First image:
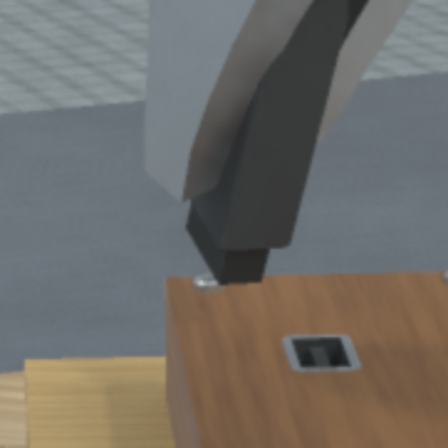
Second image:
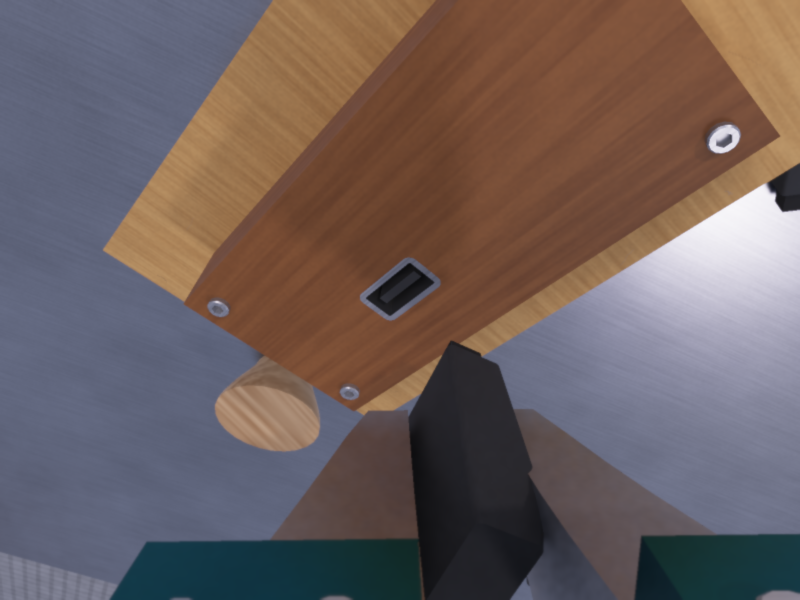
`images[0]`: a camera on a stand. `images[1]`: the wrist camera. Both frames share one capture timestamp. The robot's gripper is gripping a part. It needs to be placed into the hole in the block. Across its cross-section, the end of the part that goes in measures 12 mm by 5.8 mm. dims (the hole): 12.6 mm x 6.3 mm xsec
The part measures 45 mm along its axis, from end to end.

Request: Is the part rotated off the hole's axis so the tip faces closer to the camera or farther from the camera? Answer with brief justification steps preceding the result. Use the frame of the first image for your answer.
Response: If it were straight, the part would be seen about 74° from end-on
It's seen about 56° from end-on
Its tail end leans 74 - 56 = 18° closer to the camera, so its tip points farther from the camera
Final answer: farther
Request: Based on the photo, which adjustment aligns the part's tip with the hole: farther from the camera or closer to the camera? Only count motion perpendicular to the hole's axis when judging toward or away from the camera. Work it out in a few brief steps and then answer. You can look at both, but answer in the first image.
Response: The first image: tip at (223, 256), hole at (320, 352)
The second image: tip at (449, 374), hole at (399, 290)
Let g be the gap along the axis, d the offset away from the first image's camera, and s the offset to the right in the first image
s ≈ -12.2 mm
In the first image it looks 11.8 mm out along the axis: 0.95 g + 0.3 d = 11.8
In the second image it looks 11.3 mm across the axis (right is positive): -0.63 d - 0.77 s = 11.3
Solving: g = 13.4 mm, d = -3.0 mm
Final answer: farther
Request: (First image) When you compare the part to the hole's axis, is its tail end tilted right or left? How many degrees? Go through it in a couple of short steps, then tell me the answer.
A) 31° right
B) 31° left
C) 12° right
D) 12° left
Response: Tip at (223, 256)
20 mm back along its center line: (255, 121)
If it were straight, that would be at (222, 97)
The difference has a component of 33.2 px right
At about 8.34 px/mm, that's 33.2 / 8.34 = 4.0 mm
Its tail end leans asin(4.0 / 20) = 12° that way, so its tip points left
Final answer: C
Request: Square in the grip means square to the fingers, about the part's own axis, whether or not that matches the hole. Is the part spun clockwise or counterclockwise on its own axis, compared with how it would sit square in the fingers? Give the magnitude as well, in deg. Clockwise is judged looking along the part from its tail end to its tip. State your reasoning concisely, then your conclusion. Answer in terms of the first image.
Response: Across its tip, its midline runs from (201, 257) to (244, 254)
Square in the fingers, that would run from (206, 263) to (239, 249)
So it's rolled about 25° clockwise
Final answer: clockwise, 25°
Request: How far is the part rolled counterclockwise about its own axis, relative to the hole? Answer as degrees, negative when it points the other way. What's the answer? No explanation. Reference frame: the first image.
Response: 18
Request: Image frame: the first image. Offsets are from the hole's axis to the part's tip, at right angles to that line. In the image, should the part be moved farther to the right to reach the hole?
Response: Yes
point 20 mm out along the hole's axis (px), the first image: (322, 198)
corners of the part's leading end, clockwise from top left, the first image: (184, 228), (227, 226), (262, 284), (218, 286)
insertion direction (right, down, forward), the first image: [0.00, 0.94, 0.34]
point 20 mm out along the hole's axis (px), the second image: (384, 371)
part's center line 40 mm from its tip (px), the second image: (476, 546)
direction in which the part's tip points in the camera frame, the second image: [0.01, -0.35, 0.94]
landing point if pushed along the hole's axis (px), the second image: (453, 321)
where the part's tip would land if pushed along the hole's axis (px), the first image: (223, 359)
